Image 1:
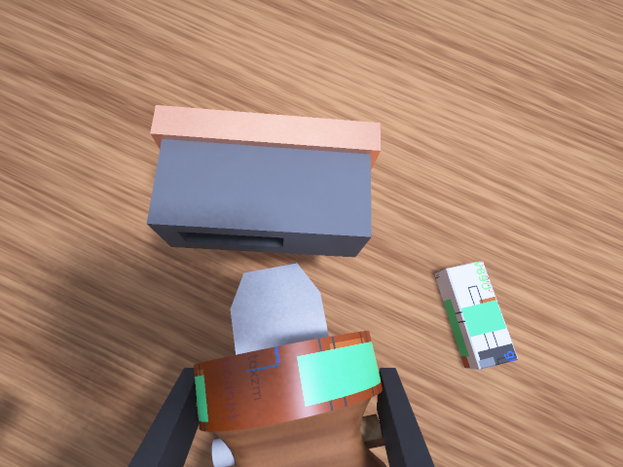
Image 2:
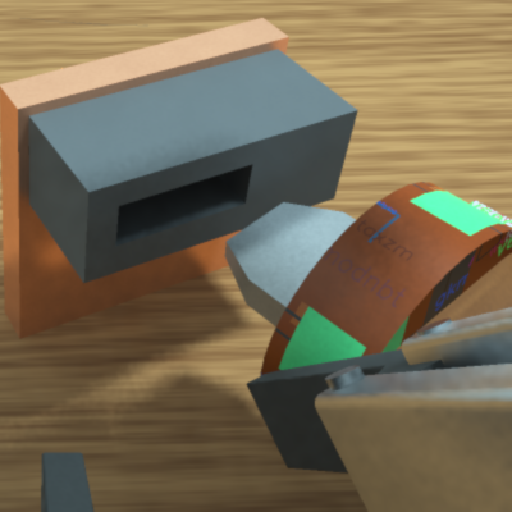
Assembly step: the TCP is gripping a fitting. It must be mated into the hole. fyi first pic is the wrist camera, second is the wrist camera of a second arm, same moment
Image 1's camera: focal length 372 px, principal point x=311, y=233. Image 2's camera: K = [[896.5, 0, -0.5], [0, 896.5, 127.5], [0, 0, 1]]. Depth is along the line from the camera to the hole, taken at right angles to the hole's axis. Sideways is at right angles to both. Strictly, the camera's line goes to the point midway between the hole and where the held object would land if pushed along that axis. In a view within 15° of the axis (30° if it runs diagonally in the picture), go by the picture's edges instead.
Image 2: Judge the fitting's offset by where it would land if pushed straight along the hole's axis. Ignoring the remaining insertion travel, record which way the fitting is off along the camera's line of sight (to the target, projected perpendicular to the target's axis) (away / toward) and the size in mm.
Away, 12 mm

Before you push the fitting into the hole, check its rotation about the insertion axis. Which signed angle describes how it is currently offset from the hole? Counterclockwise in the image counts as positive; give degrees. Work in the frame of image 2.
+4°

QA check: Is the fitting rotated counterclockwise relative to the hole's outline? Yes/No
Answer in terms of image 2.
Yes

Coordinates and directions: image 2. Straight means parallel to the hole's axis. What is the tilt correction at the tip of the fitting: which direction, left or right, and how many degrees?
Right, 11°

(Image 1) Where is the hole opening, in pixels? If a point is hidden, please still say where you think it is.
x=233, y=239

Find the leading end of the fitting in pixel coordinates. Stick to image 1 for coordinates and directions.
x=271, y=269

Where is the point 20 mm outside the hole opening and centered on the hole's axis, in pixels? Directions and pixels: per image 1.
x=227, y=297

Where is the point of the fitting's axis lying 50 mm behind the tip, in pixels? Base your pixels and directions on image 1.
x=295, y=422

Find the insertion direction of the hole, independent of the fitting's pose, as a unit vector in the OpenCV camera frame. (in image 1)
[0.04, -0.95, 0.30]

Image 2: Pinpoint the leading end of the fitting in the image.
x=254, y=228

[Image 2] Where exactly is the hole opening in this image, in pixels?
x=184, y=204

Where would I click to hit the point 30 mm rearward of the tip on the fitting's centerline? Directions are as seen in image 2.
x=367, y=306

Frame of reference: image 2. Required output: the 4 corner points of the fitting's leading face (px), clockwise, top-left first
x=226, y=241, x=283, y=202, x=281, y=217, x=224, y=256

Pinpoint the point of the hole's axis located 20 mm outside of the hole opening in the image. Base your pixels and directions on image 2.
x=236, y=262

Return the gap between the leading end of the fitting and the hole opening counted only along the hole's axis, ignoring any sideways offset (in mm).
9 mm

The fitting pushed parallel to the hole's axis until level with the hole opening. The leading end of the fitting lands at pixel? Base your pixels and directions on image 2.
x=232, y=206

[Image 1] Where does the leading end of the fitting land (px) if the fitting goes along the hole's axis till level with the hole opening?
x=273, y=246

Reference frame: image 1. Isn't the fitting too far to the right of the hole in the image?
Yes

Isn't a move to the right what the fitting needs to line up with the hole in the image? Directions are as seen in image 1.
No
